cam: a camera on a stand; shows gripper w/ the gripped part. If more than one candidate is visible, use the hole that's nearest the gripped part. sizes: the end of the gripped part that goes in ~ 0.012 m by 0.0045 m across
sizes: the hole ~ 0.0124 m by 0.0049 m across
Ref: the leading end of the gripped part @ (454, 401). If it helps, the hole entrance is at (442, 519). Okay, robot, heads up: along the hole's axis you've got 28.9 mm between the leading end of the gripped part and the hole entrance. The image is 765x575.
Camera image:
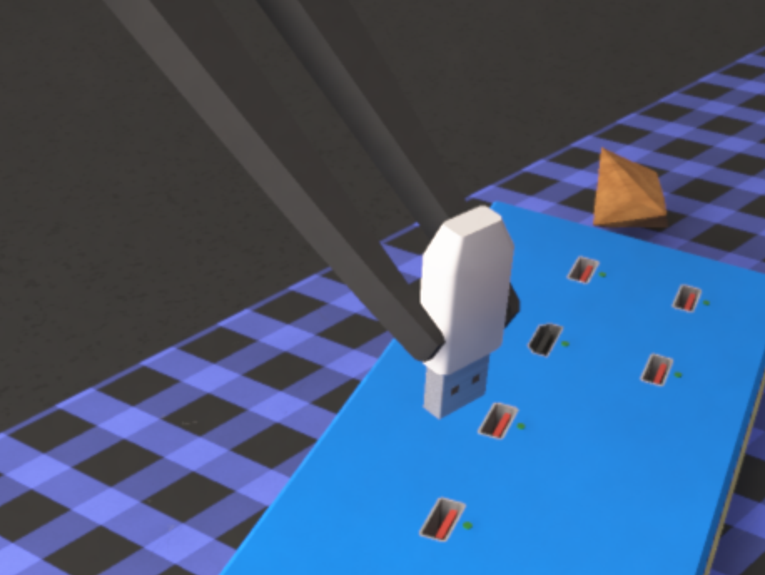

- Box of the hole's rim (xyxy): [420, 498, 463, 540]
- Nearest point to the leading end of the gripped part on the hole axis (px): (454, 401)
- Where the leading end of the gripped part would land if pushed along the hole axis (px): (442, 519)
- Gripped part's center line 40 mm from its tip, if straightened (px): (474, 207)

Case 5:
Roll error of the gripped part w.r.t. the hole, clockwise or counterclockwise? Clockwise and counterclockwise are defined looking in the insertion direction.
Clockwise

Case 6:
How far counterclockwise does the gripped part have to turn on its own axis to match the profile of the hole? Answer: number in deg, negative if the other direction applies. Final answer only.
27

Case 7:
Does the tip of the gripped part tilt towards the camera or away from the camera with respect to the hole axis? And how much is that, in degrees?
Away, 6°

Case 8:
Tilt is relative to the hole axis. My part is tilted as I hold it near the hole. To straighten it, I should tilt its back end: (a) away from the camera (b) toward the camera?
a
